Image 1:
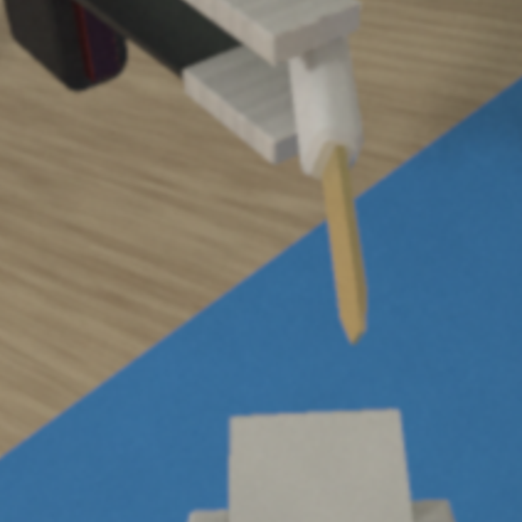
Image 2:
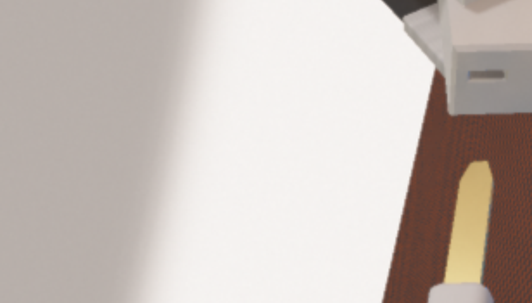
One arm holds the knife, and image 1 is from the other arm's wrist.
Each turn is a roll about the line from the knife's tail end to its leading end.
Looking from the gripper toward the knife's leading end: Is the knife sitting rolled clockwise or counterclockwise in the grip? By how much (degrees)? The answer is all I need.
counterclockwise, 15 degrees
